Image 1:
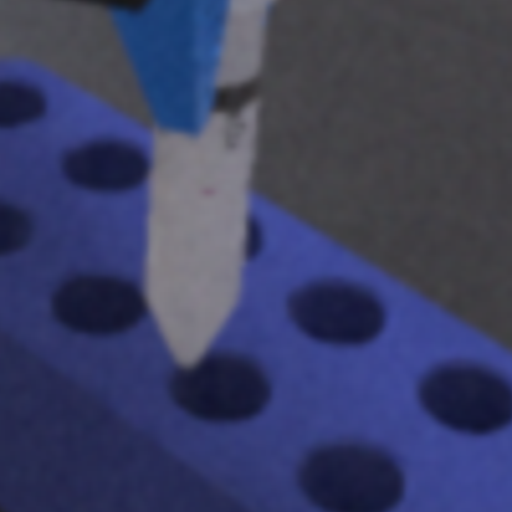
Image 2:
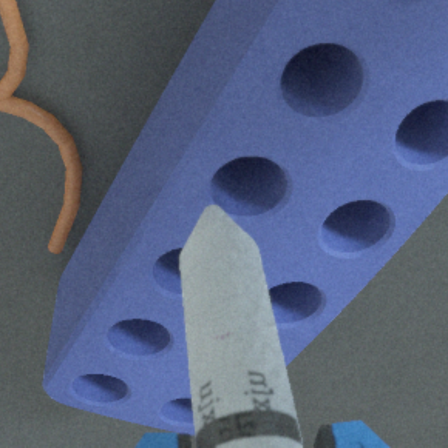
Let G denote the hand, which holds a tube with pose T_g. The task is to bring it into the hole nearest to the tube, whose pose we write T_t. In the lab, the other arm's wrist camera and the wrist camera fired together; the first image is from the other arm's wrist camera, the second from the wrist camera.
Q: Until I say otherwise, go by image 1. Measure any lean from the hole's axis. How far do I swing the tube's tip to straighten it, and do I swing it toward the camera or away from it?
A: 2°, away from the camera

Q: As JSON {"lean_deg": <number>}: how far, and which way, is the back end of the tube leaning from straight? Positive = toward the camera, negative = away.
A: {"lean_deg": -2}

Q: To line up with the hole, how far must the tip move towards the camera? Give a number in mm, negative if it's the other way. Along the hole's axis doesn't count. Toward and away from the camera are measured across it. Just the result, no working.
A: -7.3

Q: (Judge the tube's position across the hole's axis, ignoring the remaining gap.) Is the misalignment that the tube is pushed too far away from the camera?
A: No
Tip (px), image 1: [186, 358]
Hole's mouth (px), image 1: [220, 384]
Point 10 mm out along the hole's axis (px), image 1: [224, 337]
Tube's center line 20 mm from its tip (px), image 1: [195, 254]
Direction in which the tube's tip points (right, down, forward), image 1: [-0.01, 0.73, 0.68]
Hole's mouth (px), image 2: [249, 190]
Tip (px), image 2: [212, 211]
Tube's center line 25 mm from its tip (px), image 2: [227, 308]
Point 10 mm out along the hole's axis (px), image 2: [254, 221]
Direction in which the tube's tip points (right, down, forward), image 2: [-0.11, -0.47, 0.88]
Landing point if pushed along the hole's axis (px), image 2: [209, 177]
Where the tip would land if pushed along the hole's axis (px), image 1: [183, 410]
